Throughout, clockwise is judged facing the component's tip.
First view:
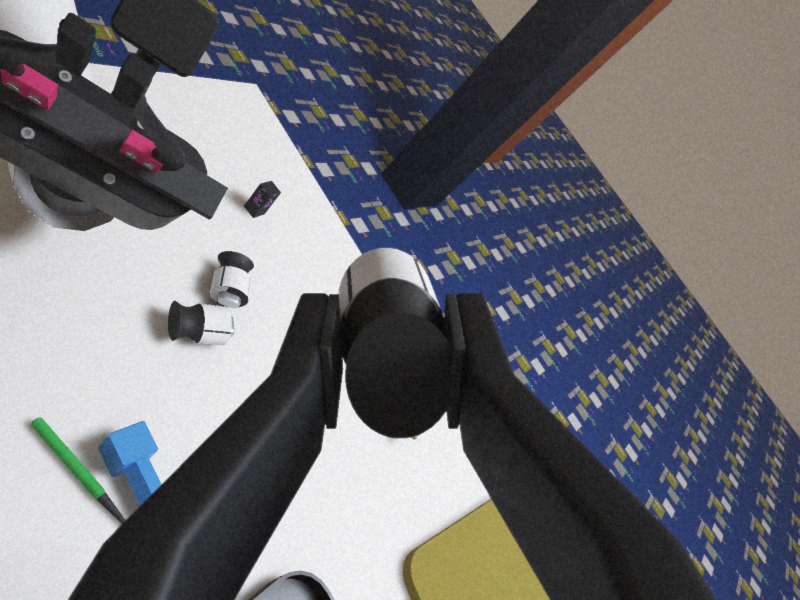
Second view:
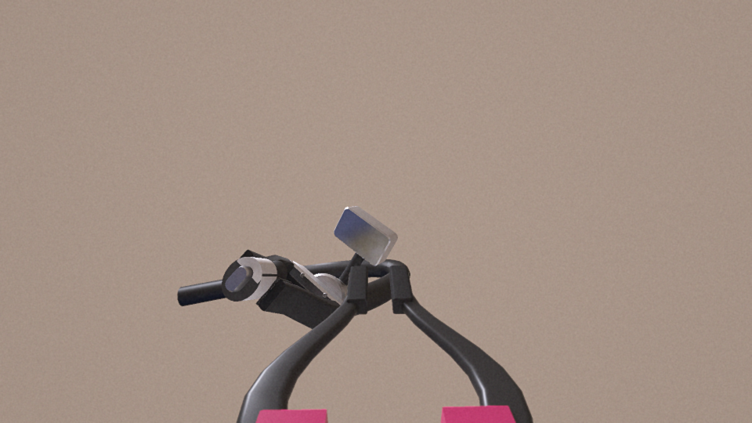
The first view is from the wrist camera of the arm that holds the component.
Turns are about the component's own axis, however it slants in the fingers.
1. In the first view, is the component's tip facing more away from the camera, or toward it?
away

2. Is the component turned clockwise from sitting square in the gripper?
yes

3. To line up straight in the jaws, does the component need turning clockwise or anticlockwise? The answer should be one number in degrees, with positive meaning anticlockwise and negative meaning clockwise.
5
